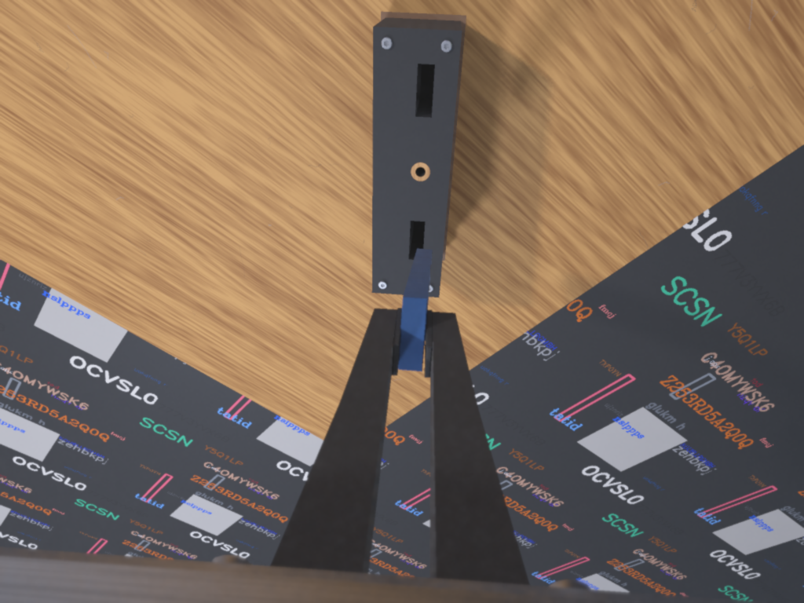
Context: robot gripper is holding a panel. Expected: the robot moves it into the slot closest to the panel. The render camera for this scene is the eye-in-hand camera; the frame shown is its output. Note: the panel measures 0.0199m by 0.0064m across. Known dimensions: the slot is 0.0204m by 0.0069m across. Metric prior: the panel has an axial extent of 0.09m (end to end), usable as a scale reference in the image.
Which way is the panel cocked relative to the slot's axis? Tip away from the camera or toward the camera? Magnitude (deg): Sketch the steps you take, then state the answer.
If it were straight, the panel would be seen about 29° from end-on
It's seen about 11° from end-on
Its back end leans 29 - 11 = 18° toward the camera, so its tip points away from the camera
Answer: 18° away
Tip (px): (423, 272)
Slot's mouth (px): (416, 240)
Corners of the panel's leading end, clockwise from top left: (417, 248), (432, 249), (428, 295), (414, 294)
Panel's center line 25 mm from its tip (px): (421, 284)
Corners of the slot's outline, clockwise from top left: (410, 220), (425, 221), (422, 260), (408, 259)
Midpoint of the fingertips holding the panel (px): (414, 322)
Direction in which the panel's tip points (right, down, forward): [0.07, -0.24, 0.97]
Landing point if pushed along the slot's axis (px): (426, 241)
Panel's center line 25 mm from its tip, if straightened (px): (419, 303)
